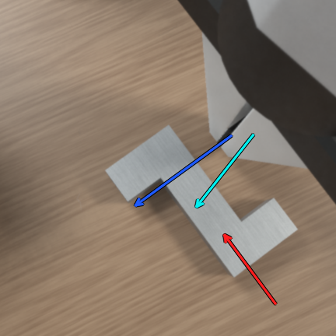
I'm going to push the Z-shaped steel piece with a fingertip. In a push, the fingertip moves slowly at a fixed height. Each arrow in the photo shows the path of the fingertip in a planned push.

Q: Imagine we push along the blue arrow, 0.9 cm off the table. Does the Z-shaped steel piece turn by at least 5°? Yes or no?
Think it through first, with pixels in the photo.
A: The push goes from (231, 135) to (135, 205).
In the photo, it goes mostly left.
The center of mass is at (199, 200).
The push's line passes above the center of mass.
Pushing left, above the center of mass, turns it counterclockwise.
Answer: Yes
